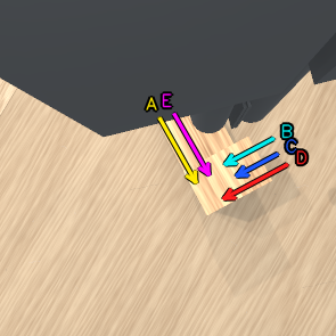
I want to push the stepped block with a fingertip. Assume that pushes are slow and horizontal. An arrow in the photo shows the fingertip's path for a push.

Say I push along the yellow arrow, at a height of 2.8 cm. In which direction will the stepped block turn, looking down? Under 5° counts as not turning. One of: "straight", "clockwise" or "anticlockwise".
anticlockwise

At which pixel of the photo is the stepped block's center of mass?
[216, 166]

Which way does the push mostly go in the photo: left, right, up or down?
down

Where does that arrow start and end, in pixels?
From [159, 118] to [195, 181]
